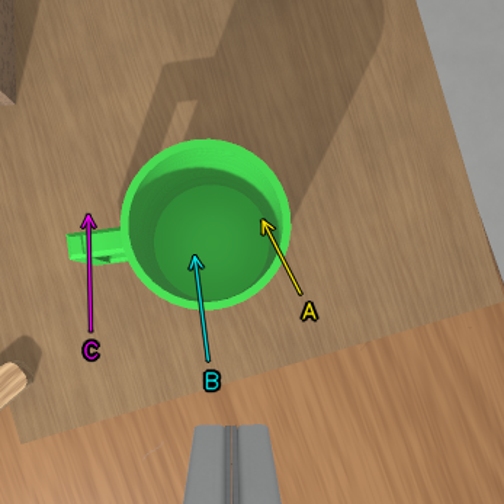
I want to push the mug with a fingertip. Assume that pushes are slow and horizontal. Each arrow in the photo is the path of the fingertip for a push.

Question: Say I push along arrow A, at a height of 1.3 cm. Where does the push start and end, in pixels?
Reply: From (300, 293) to (263, 221)

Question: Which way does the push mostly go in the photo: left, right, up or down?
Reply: up

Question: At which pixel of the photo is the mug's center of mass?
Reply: (197, 238)

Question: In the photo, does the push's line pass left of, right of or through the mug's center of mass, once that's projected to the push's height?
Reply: Right of it

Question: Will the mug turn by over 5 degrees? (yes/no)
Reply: yes
